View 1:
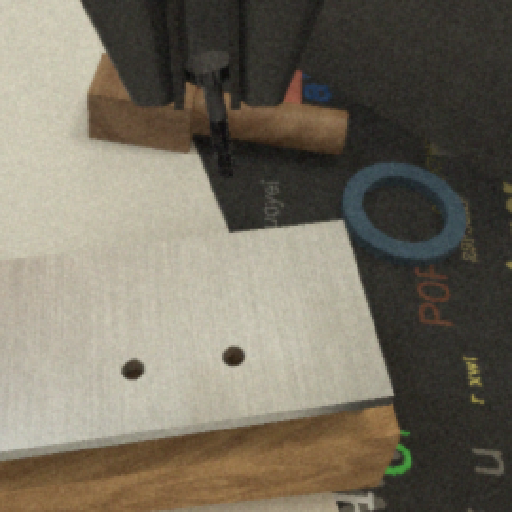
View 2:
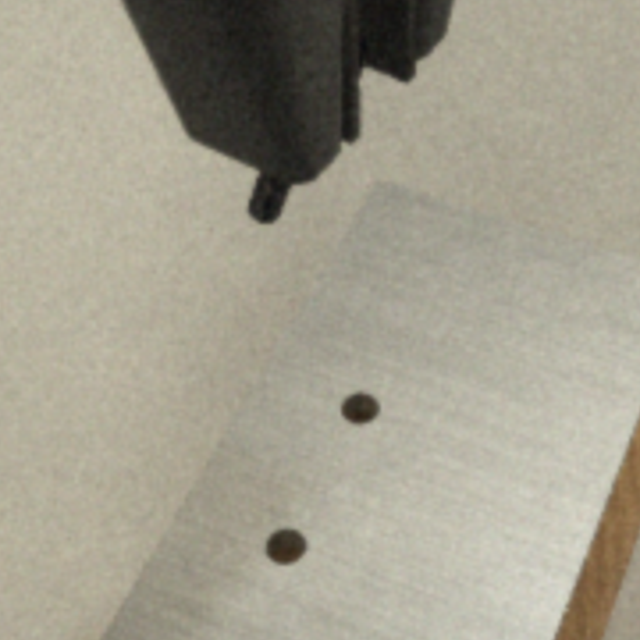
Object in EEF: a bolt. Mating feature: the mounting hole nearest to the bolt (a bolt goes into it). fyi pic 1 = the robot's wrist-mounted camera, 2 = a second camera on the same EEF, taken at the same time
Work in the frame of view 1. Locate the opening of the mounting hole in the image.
[233, 356]

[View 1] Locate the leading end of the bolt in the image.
[228, 173]

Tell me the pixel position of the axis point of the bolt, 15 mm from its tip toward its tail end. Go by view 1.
[212, 89]

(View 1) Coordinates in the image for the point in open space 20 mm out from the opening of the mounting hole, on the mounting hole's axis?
[231, 299]

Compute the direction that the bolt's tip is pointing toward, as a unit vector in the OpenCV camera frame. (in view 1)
[0.14, 0.86, 0.49]

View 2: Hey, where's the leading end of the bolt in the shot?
[263, 211]

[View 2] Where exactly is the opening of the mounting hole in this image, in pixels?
[285, 545]

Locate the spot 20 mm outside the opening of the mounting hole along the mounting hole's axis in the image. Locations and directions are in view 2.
[276, 439]

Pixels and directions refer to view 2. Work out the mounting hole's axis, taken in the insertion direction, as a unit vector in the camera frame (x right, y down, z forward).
[0.00, 0.71, 0.70]

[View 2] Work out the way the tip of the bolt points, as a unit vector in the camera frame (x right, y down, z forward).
[-0.29, 0.68, 0.68]

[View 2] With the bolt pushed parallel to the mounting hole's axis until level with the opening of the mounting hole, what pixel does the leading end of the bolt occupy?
[291, 548]

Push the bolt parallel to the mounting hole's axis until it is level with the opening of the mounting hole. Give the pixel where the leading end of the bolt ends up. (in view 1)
[233, 352]

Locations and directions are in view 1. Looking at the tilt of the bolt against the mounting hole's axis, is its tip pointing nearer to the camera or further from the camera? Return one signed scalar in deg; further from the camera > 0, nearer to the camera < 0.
-15

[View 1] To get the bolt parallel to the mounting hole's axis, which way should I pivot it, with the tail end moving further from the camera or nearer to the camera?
nearer

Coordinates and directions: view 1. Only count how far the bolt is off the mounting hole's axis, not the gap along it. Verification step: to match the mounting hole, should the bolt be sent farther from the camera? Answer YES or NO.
NO

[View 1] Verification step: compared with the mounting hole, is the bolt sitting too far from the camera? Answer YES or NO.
YES

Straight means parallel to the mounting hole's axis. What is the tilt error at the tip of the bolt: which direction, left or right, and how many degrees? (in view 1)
Right, 7°

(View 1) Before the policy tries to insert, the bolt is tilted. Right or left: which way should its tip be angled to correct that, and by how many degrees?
Left, 7 degrees
